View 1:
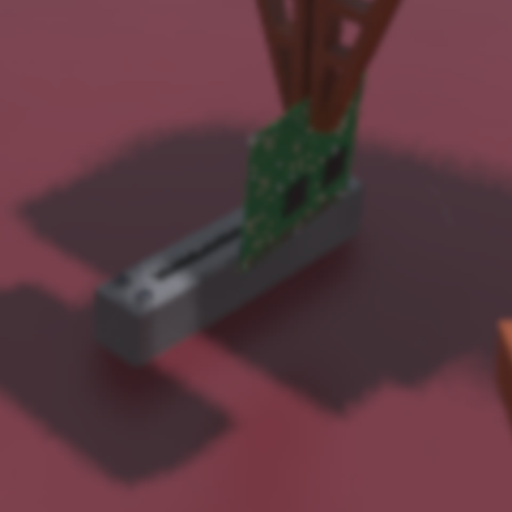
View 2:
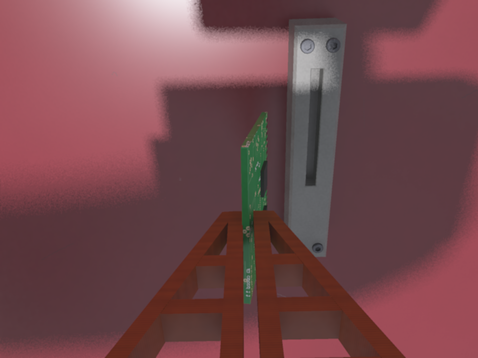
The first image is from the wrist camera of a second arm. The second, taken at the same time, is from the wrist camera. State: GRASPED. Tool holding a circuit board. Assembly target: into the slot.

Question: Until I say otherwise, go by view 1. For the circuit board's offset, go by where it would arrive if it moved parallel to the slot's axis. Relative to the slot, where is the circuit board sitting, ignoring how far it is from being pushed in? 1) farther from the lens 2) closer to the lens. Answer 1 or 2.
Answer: 2
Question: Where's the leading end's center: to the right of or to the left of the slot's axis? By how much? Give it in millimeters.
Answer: 18.9 mm right
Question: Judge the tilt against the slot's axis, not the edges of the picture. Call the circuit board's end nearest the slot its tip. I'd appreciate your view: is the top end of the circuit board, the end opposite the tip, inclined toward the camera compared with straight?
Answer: Yes
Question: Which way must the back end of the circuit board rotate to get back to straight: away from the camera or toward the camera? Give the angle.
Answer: Away from the camera, 13°
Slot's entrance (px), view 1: (213, 245)
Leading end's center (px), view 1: (293, 231)
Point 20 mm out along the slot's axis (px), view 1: (217, 174)
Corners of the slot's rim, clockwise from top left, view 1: (149, 275), (261, 212), (272, 218), (160, 281)
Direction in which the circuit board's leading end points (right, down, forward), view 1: [-0.02, 0.71, 0.71]
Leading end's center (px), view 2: (264, 171)
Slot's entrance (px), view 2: (313, 132)
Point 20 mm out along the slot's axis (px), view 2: (325, 159)
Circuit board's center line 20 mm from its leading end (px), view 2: (257, 194)
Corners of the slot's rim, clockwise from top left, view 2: (311, 69), (323, 68), (315, 186), (305, 186)
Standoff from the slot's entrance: 7.2 mm
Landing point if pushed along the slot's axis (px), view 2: (263, 161)
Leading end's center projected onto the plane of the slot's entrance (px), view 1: (291, 256)
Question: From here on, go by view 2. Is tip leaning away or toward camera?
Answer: away
